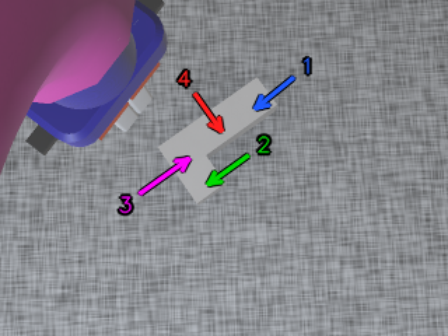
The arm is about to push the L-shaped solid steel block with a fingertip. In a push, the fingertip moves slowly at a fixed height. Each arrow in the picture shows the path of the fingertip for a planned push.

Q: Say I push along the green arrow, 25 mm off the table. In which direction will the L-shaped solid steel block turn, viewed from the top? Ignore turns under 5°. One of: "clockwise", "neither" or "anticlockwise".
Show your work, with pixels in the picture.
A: The push goes from [247, 156] to [208, 183].
In the picture, it goes mostly left.
The center of mass is at [214, 139].
The push's line passes below the center of mass.
Pushing left, below the center of mass, turns it clockwise.
Answer: clockwise
